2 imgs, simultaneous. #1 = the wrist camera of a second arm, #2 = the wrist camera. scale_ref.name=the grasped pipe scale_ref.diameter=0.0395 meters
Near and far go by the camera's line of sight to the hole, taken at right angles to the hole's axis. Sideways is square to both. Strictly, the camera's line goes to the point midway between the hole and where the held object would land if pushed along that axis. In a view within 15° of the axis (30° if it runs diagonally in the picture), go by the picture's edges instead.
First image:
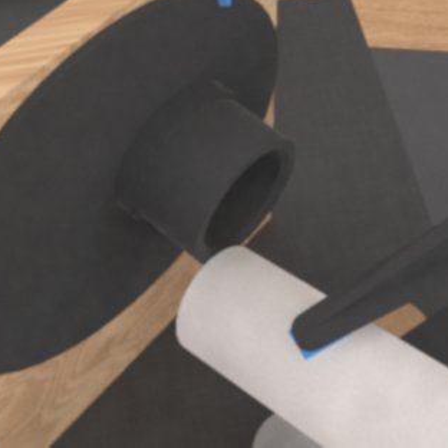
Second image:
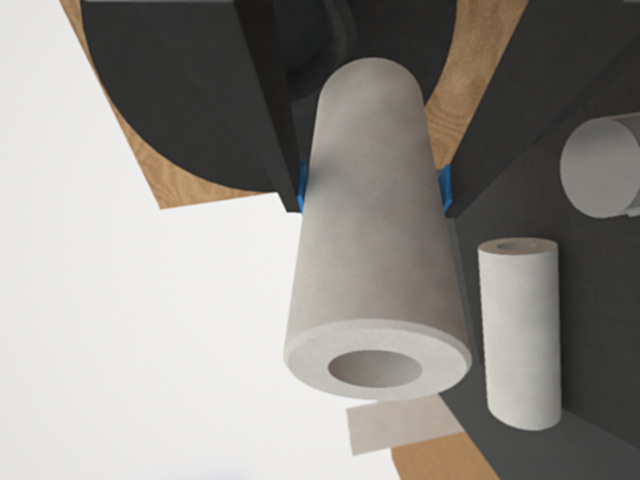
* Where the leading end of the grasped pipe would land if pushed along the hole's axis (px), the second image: (365, 101)
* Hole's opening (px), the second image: (283, 52)
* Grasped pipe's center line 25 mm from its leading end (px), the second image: (370, 148)
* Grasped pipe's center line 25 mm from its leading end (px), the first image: (271, 332)
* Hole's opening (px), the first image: (247, 202)
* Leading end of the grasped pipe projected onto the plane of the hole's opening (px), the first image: (206, 288)
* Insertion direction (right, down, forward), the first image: [-0.78, -0.51, 0.37]
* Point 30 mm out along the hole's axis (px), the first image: (316, 254)

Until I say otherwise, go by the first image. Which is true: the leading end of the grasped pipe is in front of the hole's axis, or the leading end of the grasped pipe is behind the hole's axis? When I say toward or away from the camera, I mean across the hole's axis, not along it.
Behind

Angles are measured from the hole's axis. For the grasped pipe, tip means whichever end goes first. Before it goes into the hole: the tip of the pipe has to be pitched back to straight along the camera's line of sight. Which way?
Toward the lens
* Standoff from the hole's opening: 5.7 mm
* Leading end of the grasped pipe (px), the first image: (217, 298)
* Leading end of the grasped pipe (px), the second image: (369, 109)
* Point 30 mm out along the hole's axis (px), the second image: (296, 98)

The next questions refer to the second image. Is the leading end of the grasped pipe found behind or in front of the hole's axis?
Behind

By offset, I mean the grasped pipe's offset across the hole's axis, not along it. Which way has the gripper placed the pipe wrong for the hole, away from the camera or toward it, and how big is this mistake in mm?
Away from the camera, 31.7 mm.
